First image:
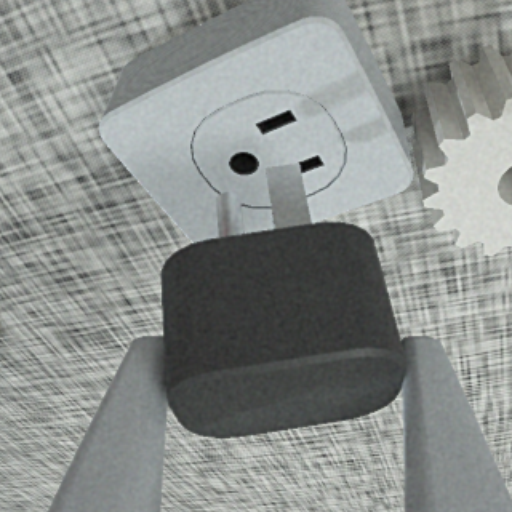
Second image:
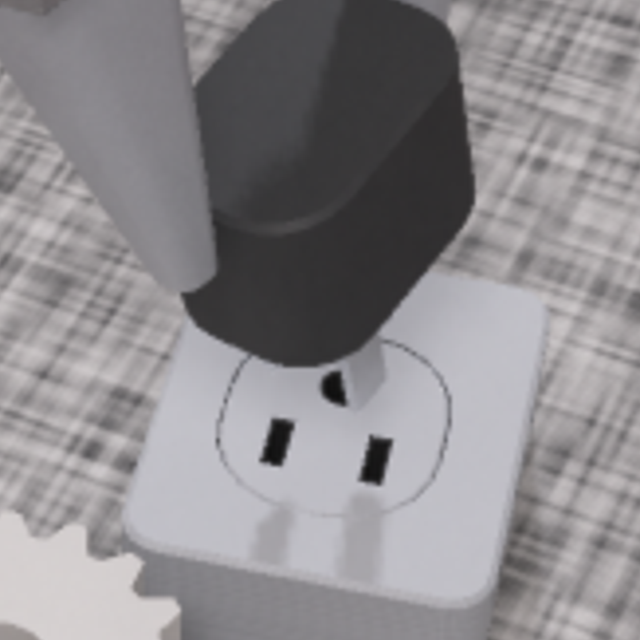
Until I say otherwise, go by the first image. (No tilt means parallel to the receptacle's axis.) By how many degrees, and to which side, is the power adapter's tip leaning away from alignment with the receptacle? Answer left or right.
9.5 degrees, left
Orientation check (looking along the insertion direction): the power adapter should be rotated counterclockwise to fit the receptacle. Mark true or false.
True
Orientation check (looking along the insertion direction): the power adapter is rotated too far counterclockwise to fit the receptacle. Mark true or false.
False
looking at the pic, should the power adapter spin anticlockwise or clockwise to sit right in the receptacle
anticlockwise
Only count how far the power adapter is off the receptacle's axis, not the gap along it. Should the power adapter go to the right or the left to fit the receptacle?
It should go to the right.
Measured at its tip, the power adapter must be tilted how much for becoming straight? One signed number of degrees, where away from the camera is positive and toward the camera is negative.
+5.8°
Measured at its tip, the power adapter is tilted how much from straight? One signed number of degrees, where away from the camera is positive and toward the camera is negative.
-5.8°
